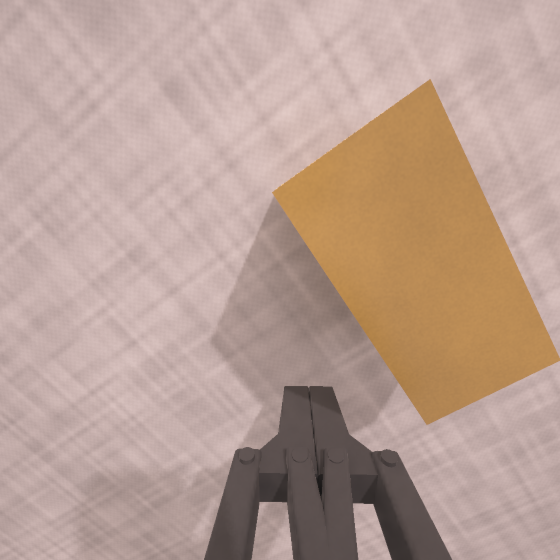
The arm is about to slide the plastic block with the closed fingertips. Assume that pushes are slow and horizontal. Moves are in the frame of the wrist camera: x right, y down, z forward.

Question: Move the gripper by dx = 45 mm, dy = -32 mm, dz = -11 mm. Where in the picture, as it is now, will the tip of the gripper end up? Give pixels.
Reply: (436, 322)

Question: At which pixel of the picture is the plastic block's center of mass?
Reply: (392, 257)

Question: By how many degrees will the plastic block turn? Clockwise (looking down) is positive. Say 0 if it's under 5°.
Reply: -35

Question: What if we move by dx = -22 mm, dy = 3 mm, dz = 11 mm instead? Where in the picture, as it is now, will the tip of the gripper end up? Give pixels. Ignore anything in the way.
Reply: (254, 395)

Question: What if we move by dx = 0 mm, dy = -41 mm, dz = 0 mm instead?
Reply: (308, 295)

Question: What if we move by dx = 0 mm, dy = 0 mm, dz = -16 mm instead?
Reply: (312, 415)
